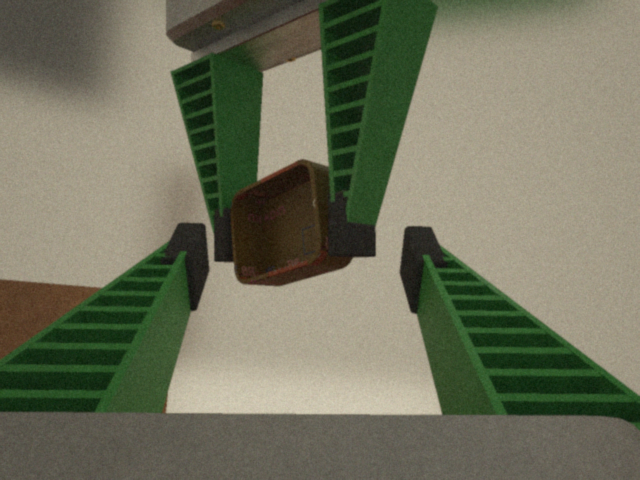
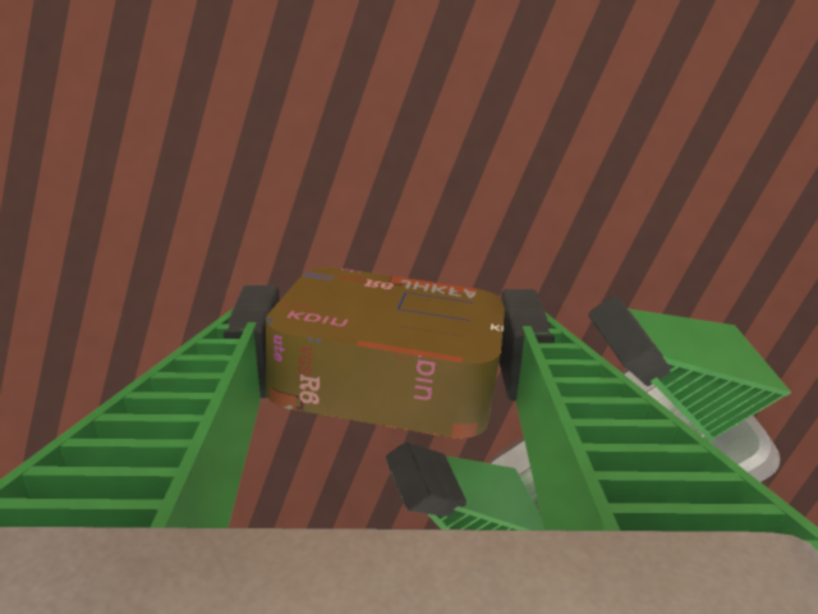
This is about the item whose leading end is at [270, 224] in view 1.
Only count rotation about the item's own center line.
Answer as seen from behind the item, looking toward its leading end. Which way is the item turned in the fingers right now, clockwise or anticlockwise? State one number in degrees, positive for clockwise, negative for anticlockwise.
+10

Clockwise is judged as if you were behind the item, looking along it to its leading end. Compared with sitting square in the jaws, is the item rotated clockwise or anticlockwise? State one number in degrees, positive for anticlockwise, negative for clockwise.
-10

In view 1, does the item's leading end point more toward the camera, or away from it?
toward

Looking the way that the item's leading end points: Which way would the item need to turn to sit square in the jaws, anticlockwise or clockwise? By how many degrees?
10° anticlockwise

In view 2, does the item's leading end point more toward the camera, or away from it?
away

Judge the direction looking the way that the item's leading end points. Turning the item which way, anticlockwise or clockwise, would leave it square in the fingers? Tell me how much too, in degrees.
10° anticlockwise
